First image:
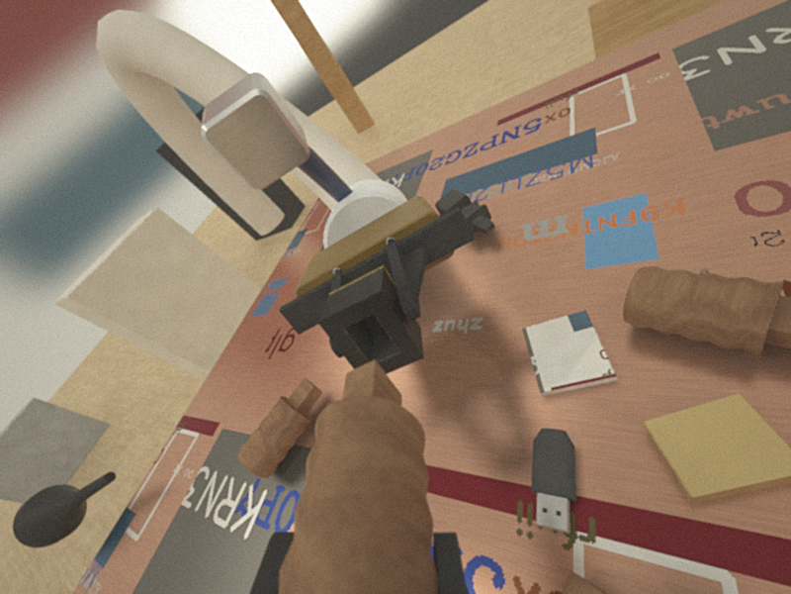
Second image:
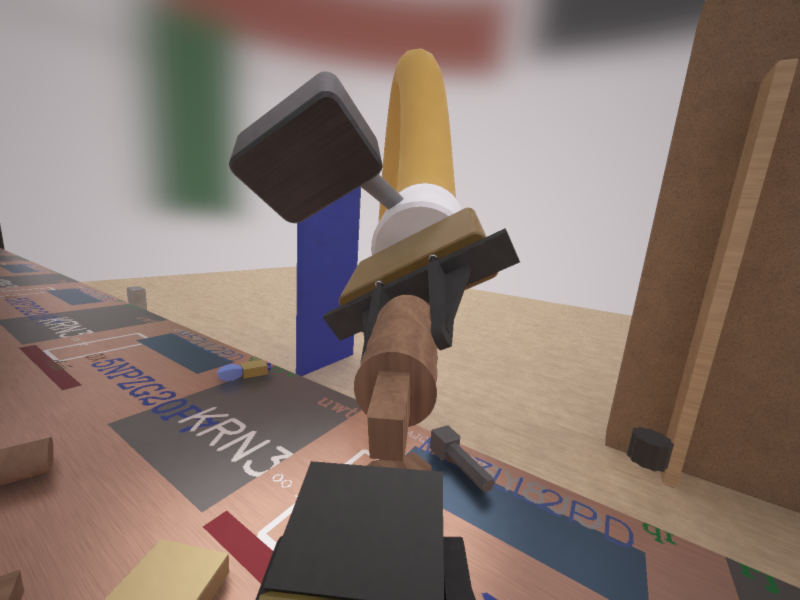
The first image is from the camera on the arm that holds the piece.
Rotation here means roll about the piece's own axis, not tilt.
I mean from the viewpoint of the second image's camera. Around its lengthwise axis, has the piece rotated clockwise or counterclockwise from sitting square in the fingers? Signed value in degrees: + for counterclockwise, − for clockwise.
-29

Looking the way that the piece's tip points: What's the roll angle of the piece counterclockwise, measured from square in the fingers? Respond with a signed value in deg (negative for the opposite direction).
29

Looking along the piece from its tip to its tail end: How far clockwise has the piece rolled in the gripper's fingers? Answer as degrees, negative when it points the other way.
29
